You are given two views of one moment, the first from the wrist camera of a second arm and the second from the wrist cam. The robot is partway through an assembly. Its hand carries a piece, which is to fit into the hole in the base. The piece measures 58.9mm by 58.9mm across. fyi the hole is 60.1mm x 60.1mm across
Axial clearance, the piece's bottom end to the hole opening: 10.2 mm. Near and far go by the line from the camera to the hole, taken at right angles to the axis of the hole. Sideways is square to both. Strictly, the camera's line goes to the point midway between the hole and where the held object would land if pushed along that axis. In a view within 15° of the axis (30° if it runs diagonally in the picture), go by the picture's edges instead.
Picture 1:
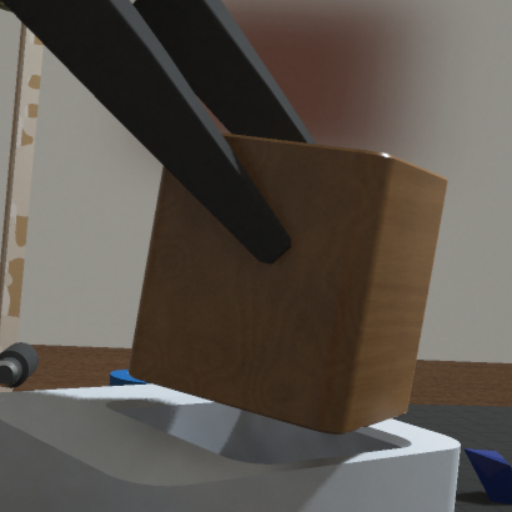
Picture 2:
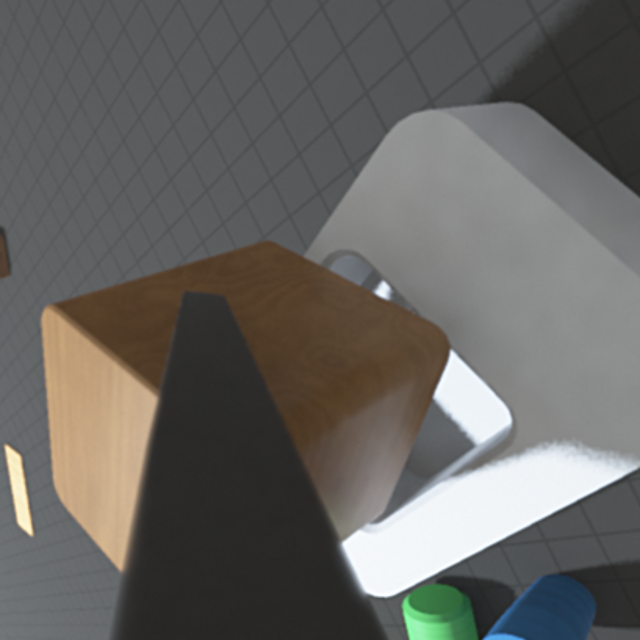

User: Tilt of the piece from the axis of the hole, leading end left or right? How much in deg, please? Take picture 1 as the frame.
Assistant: left, 4°

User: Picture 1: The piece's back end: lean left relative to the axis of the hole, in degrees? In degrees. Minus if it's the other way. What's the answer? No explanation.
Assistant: -4

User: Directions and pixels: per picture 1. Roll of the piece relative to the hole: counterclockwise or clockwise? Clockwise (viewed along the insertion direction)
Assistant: counterclockwise

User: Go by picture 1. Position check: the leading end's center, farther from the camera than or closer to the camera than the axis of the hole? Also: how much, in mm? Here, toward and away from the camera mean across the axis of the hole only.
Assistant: closer, 9.8 mm

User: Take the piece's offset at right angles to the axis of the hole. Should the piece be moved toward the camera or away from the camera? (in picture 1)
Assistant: away from the camera

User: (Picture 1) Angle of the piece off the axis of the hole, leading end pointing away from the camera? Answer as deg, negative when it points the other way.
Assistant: -1

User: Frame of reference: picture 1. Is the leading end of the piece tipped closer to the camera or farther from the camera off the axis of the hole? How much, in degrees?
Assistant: closer, 1°

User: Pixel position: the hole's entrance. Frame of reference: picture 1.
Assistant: [254, 422]

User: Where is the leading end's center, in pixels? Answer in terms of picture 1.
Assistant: [270, 394]

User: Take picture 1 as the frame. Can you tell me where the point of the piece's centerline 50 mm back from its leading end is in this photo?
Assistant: [302, 206]

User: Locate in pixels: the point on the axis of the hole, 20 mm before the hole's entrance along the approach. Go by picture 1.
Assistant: [261, 350]

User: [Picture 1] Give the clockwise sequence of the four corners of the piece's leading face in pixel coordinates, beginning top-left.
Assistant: [121, 375], [222, 363], [409, 412], [335, 437]

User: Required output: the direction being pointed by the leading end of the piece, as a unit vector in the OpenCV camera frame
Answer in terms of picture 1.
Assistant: [-0.17, 0.99, 0.02]

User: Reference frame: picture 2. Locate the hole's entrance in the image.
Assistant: [354, 402]

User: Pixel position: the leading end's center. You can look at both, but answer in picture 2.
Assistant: [319, 379]

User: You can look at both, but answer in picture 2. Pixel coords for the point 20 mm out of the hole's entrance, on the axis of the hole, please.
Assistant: [311, 429]

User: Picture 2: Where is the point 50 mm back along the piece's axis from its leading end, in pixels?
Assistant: [173, 455]

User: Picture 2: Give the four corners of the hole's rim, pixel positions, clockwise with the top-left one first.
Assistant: [342, 245], [521, 429], [364, 535], [239, 384]

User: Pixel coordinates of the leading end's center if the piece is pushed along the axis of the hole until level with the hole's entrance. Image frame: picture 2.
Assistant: [341, 367]

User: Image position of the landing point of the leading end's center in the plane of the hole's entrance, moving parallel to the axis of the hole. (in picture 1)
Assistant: [266, 432]
